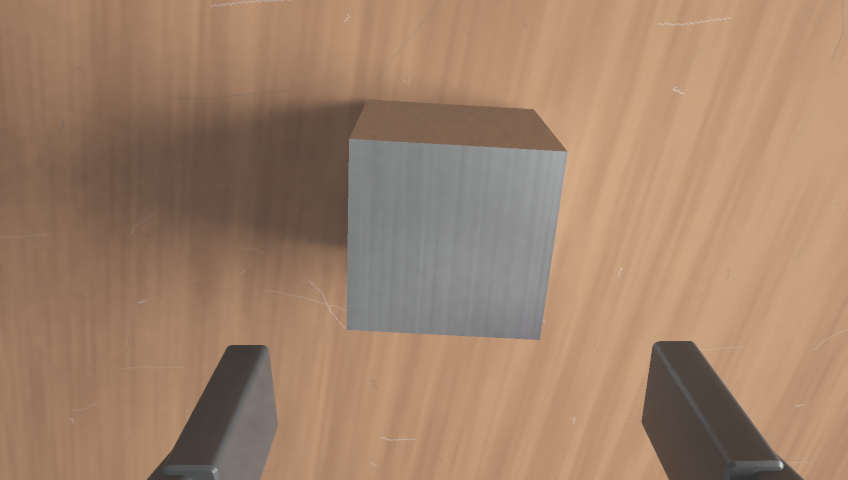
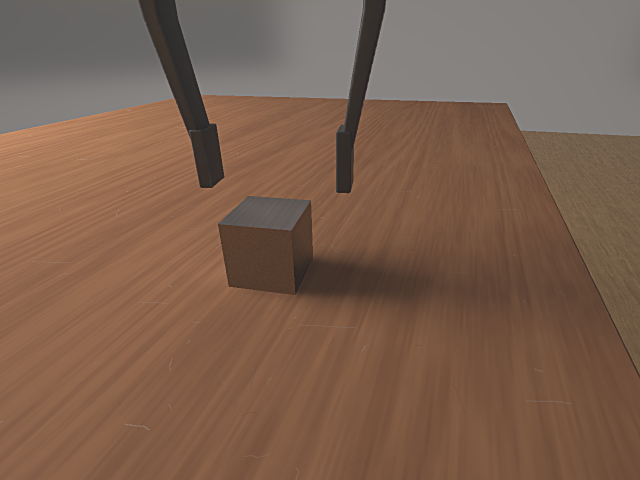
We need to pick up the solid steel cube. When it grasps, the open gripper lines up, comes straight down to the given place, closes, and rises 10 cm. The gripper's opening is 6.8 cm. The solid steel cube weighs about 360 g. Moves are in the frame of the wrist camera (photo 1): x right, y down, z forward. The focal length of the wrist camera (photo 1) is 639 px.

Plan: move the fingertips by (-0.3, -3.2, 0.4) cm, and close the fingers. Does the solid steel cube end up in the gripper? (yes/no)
yes

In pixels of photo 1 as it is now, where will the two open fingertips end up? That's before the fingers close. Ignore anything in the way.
(264, 215) and (622, 212)

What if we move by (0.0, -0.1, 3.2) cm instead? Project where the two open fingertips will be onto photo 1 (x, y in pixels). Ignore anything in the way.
(306, 350) and (598, 348)

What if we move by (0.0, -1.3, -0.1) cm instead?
(272, 315) and (648, 311)

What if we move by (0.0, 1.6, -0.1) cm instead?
(272, 477) and (648, 474)

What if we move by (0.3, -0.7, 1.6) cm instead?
(306, 335) and (632, 332)

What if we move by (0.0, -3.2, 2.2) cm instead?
(298, 217) and (610, 214)
